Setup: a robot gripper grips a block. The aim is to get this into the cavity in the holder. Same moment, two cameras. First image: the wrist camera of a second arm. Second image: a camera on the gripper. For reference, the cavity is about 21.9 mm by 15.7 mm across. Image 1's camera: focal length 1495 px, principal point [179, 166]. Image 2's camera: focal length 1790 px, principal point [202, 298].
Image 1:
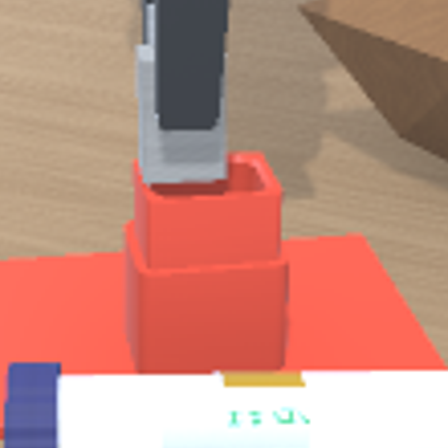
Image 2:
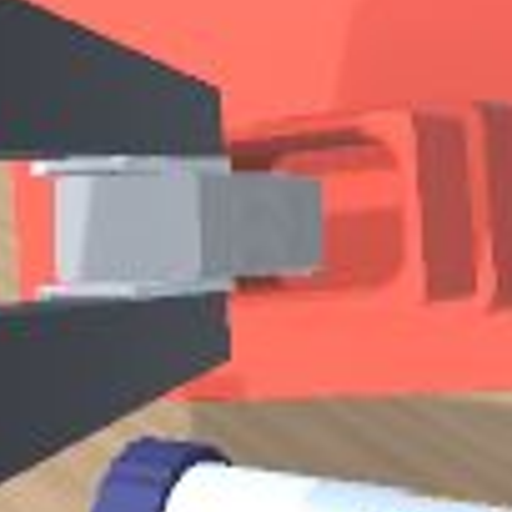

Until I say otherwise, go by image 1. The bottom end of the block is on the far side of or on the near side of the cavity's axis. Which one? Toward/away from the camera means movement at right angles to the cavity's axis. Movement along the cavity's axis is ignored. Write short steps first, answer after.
Image 1: leading end at [182, 171], cavity at [206, 176]
Image 2: leading end at [255, 225], cavity at [302, 218]
Let g be the gap along the axis, d the offset away from image 1's camera, and s the offset to the right in image 1
s ≈ -4.7 mm
In image 1 it looks 0.8 mm out along the axis: 0.91 g + 0.42 d = 0.8
In image 2 it looks 0.7 mm across the axis (down is positive): -0.99 d + 0.13 s = 0.7
Solving: g = 1.5 mm, d = -1.3 mm
=> near side

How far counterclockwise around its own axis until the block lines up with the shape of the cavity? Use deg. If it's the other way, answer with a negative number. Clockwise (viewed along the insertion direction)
3
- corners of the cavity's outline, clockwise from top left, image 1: [145, 163], [252, 156], [270, 189], [157, 196]
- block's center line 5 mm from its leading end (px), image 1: [182, 147]
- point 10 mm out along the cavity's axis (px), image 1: [207, 128]
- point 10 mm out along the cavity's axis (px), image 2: [257, 219]
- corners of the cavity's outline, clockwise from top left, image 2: [206, 153], [392, 132], [403, 286], [217, 298]
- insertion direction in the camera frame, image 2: [0.50, -0.05, 0.87]
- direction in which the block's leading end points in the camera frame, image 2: [0.51, -0.04, 0.86]
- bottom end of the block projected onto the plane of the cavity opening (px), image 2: [261, 225]
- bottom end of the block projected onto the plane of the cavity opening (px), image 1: [182, 178]
